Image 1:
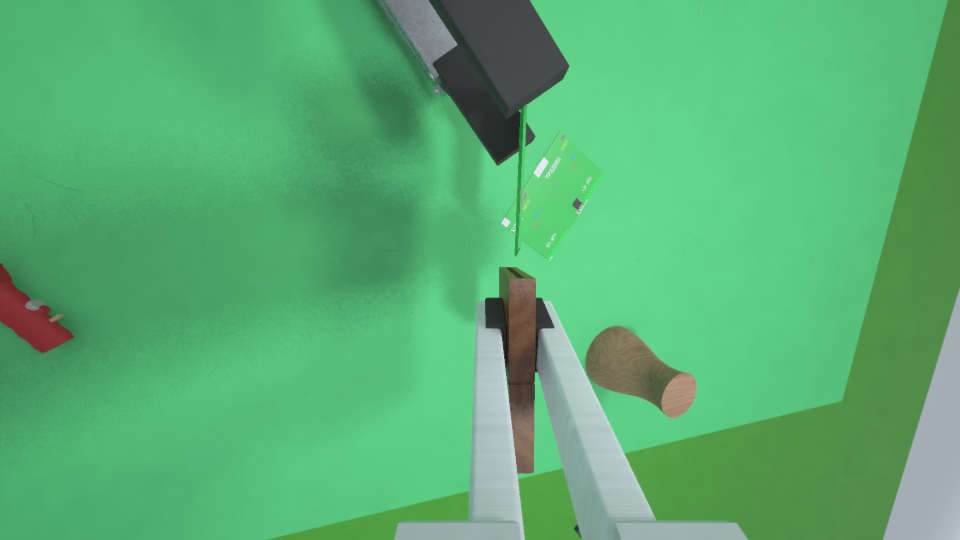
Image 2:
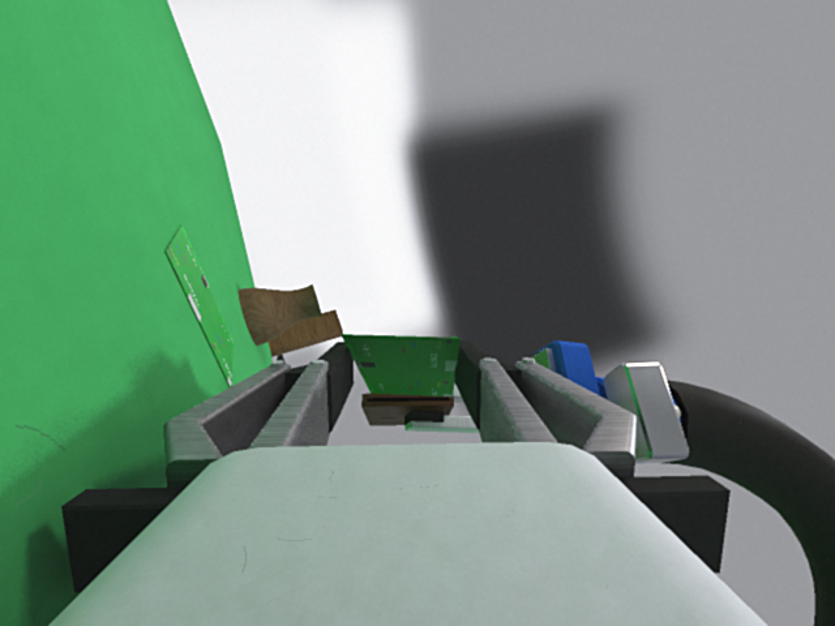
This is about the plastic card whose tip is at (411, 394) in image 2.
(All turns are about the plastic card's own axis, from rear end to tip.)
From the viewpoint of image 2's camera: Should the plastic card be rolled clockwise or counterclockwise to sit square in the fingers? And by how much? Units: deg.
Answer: Counterclockwise, 4.7 degrees
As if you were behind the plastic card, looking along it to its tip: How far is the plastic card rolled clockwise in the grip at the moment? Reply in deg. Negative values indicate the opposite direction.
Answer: 4.7
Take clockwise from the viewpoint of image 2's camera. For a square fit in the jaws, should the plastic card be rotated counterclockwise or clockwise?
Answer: Counterclockwise
